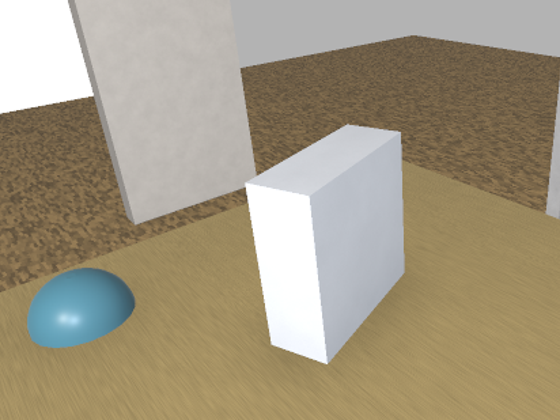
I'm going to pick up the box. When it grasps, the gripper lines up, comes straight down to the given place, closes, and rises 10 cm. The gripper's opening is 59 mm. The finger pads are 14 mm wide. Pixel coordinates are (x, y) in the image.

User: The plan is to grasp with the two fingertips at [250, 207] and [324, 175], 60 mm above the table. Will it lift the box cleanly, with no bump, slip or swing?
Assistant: No.
